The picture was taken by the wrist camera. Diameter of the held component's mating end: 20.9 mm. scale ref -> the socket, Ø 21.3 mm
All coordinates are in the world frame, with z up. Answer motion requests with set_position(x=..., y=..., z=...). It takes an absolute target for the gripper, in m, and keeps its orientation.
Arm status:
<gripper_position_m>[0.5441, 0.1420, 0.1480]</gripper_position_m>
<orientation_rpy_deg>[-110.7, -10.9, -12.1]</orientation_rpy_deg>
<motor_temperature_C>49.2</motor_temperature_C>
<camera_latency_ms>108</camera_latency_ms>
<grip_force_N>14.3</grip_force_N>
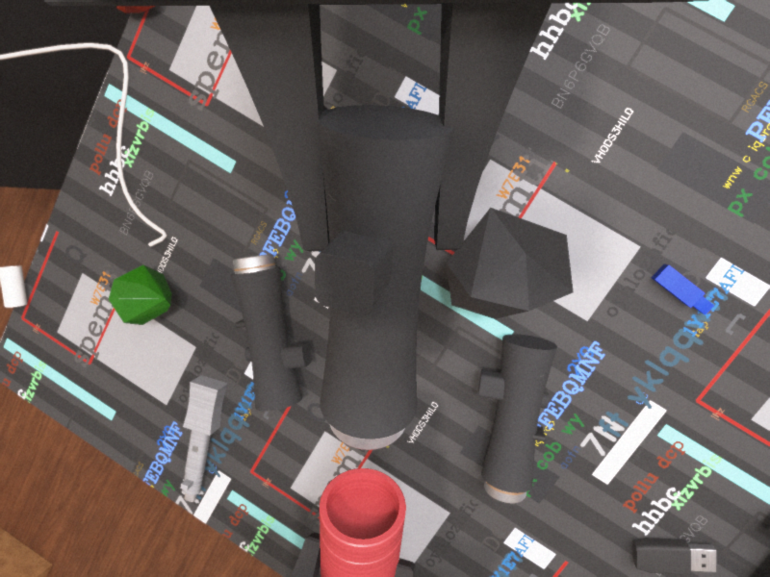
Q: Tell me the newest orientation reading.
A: [-110.7, -10.9, -12.1]

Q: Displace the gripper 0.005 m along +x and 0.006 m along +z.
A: set_position(x=0.5491, y=0.1420, z=0.1540)
